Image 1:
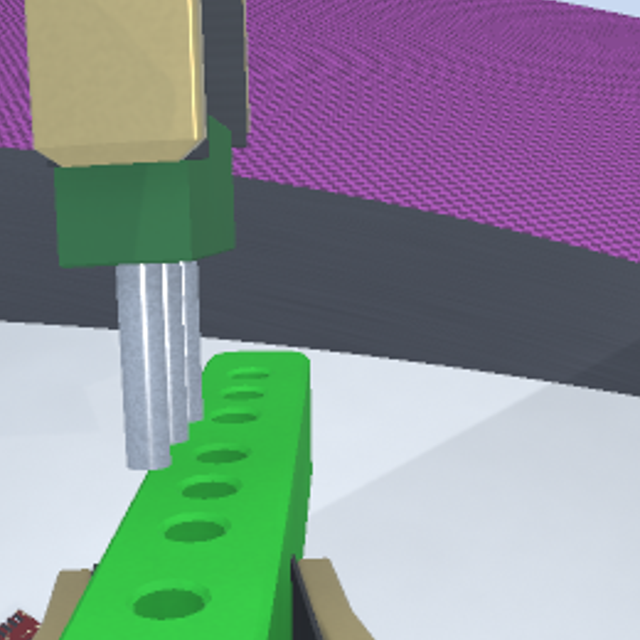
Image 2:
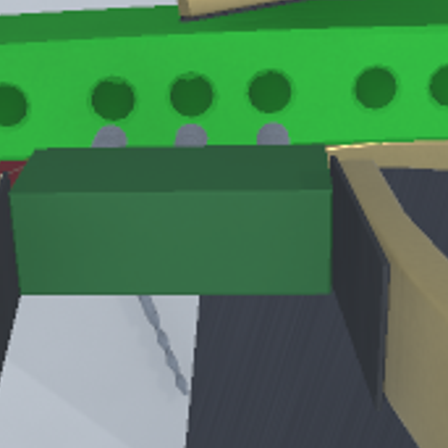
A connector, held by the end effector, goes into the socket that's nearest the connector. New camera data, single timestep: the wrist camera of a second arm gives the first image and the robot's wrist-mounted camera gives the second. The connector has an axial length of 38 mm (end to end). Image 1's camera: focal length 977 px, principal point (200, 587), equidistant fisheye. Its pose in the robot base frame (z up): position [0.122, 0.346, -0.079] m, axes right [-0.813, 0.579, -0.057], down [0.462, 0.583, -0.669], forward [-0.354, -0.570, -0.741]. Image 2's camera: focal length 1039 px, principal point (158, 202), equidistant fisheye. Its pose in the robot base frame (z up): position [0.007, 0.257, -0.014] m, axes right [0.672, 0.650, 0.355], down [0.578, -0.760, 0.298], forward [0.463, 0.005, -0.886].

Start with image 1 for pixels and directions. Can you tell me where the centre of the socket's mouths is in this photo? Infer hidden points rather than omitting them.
(208, 486)
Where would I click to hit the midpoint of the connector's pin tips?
(168, 439)
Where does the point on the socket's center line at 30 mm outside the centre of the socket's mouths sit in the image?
(194, 234)
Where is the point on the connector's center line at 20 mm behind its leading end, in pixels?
(160, 270)
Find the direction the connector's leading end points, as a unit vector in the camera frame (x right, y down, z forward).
[0.04, 0.93, 0.37]
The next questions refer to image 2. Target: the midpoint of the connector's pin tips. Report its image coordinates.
(191, 138)
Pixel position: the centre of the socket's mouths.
(191, 97)
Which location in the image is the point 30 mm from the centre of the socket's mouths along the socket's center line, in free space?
(200, 167)
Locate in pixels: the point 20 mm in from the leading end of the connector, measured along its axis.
(181, 188)
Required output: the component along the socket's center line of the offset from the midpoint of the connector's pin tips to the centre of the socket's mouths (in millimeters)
5.8
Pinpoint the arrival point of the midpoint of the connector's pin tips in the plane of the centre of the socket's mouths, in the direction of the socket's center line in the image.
(190, 126)
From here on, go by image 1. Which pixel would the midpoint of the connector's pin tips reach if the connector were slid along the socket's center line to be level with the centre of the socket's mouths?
(171, 485)
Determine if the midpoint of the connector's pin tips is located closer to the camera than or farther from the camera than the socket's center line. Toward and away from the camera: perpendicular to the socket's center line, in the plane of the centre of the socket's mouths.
farther
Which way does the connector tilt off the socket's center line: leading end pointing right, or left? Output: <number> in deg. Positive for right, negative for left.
-1
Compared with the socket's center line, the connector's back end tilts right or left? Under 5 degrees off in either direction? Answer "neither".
neither
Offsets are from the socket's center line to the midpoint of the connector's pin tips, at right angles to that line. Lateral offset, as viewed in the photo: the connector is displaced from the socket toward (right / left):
Left
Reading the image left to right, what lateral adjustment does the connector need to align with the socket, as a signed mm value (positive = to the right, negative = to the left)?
+4.4 mm
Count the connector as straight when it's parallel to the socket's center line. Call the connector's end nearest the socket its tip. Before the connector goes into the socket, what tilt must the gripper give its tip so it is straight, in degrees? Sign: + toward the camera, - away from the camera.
-6°
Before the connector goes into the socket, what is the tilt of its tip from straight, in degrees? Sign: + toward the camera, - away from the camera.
+6°
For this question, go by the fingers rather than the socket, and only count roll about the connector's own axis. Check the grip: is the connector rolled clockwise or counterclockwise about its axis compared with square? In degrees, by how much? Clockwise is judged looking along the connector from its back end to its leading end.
0 degrees
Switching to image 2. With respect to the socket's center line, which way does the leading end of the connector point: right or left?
right
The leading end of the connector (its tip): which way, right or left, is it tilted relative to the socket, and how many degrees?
Right, 6°
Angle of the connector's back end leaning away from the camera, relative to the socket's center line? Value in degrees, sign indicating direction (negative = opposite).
-1
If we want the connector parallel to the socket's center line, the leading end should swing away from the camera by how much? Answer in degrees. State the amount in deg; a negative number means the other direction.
-1
